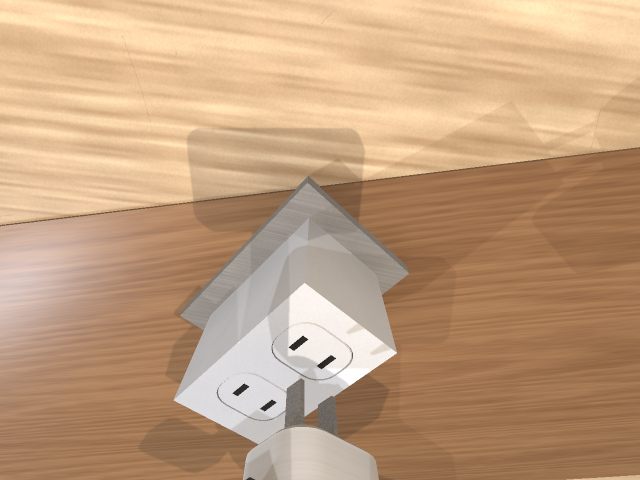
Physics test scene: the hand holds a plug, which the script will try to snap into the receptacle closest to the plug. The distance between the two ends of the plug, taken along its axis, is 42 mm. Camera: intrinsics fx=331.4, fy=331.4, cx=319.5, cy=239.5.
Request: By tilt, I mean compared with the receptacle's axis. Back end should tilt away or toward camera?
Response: toward
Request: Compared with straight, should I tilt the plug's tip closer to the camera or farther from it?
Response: Farther from the camera.
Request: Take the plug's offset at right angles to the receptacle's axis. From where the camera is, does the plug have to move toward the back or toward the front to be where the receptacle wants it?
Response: front
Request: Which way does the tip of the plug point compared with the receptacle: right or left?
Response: Left
